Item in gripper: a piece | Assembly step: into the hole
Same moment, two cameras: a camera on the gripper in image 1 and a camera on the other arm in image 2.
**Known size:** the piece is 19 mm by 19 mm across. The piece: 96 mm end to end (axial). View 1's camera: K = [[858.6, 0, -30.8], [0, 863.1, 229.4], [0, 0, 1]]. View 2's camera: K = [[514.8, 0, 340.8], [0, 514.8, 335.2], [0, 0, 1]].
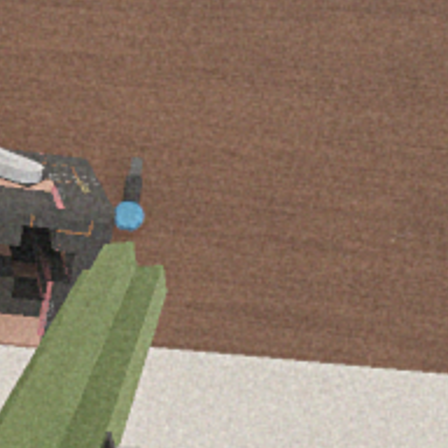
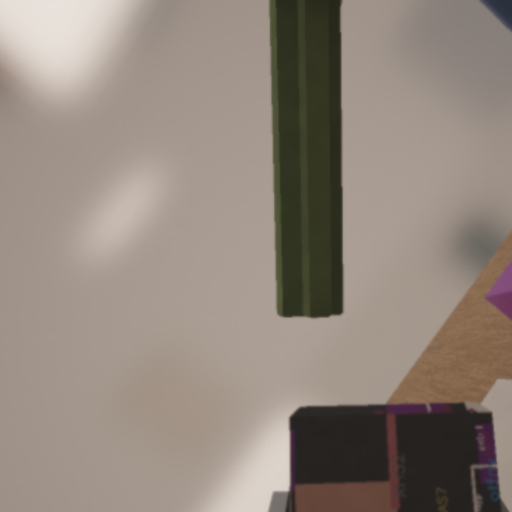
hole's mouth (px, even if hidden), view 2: (355,413)
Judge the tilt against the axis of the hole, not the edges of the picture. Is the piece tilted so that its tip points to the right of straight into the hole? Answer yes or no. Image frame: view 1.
yes
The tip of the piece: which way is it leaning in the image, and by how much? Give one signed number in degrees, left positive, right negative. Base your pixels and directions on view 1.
-17.3°
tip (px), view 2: (310,315)
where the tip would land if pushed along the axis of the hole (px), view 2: (311,418)
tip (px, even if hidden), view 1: (124,280)
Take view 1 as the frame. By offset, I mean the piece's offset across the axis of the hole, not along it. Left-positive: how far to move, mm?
20.5 mm
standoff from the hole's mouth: 30.8 mm
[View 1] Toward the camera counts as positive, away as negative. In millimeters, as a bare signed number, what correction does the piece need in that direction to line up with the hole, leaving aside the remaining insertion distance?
-2.0
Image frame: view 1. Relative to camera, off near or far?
Near
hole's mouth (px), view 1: (33,264)
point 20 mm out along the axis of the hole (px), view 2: (352,337)
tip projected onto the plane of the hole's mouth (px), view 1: (103,233)
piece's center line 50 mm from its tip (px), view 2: (307,144)
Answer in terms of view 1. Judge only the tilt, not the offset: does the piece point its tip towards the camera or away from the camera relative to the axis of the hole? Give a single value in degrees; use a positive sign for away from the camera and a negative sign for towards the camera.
9.3
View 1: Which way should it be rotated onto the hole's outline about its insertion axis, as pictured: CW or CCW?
CW
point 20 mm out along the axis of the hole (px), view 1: (40,294)
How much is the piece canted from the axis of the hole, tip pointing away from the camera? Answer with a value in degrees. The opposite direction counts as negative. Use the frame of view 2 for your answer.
19.6
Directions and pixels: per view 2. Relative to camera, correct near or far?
Near
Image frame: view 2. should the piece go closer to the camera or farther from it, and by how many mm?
closer to the camera, 16.8 mm
